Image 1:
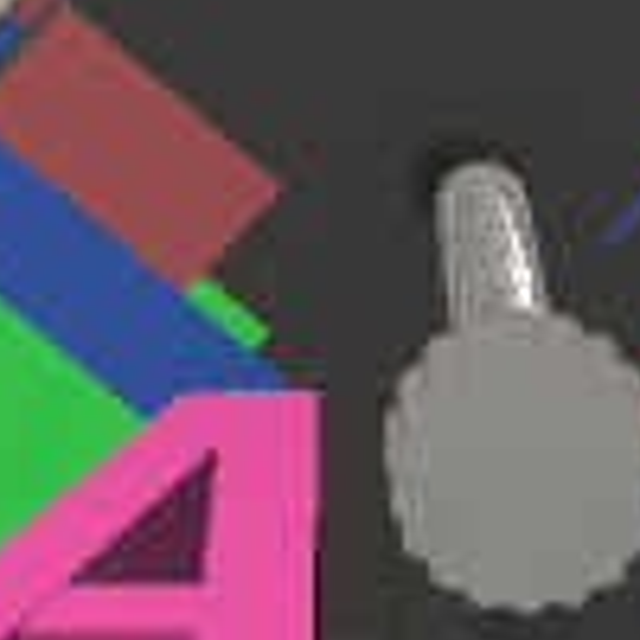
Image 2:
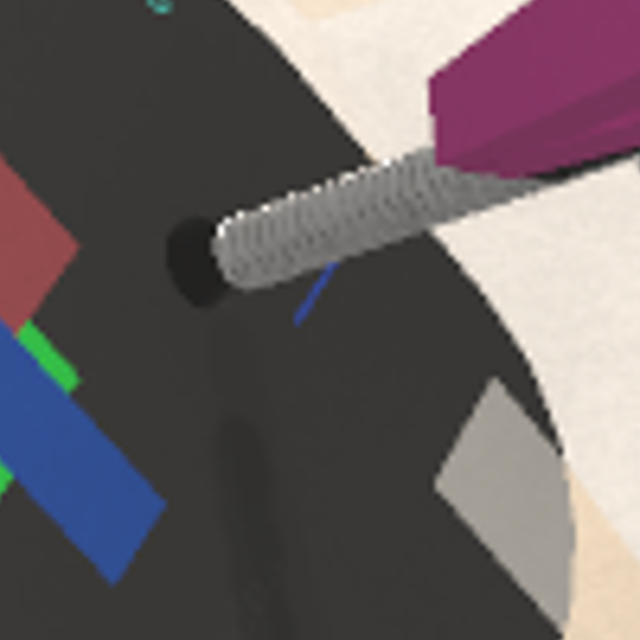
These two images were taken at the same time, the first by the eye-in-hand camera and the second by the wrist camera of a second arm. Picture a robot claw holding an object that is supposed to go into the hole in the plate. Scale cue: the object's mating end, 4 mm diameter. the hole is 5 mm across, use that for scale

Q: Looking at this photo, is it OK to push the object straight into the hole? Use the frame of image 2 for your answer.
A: Yes. It's lined up and straight, so guide it straight in.
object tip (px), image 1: [481, 203]
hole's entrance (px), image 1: [467, 186]
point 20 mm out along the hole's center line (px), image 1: [489, 327]
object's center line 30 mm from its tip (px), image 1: [521, 444]
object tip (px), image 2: [241, 254]
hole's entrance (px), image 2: [202, 263]
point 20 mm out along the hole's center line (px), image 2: [477, 163]
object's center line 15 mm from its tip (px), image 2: [446, 181]
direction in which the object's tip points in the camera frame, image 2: [-0.64, 0.27, 0.72]
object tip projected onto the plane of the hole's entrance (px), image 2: [210, 265]
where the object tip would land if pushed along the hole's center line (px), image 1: [478, 188]
